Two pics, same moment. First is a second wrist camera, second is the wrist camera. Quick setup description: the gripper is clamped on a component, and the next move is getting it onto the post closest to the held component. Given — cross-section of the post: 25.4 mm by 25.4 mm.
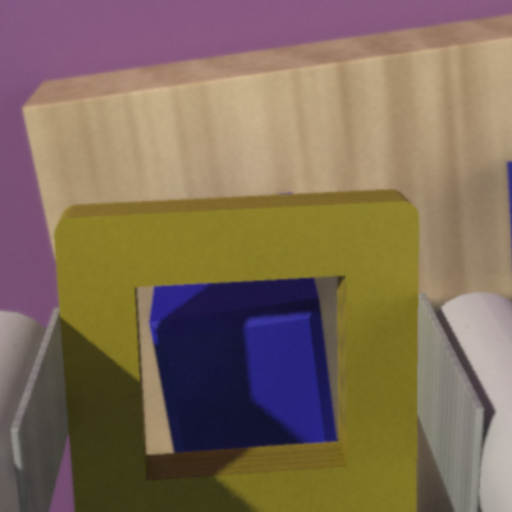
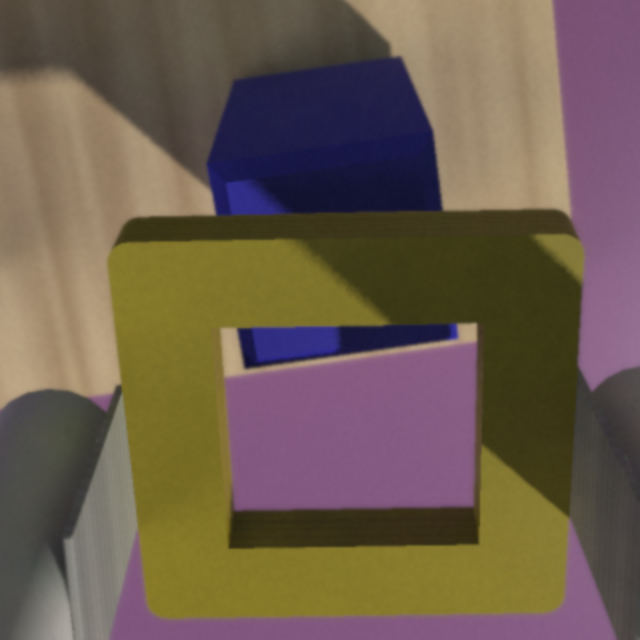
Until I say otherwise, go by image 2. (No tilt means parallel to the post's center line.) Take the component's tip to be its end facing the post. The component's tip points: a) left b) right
b
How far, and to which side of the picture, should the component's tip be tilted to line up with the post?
3° to the left
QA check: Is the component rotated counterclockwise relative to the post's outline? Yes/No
No
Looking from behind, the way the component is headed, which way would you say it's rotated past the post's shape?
Clockwise.
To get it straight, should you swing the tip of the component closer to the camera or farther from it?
farther
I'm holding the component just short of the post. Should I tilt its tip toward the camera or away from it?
Away from the camera.
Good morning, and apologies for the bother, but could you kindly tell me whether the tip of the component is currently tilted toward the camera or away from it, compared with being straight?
Toward
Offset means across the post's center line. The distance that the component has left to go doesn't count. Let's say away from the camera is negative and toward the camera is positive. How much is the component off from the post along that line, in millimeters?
-12.3 mm
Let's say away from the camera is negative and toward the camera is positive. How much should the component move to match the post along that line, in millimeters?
+12.3 mm
